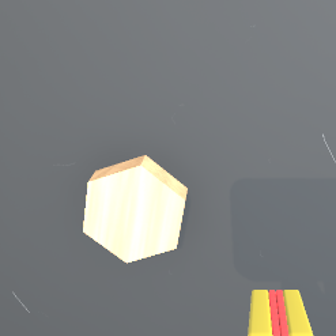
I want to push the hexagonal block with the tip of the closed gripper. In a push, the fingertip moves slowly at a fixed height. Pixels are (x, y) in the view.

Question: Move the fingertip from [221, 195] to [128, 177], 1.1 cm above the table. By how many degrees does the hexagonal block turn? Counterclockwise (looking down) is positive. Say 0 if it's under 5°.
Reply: 38
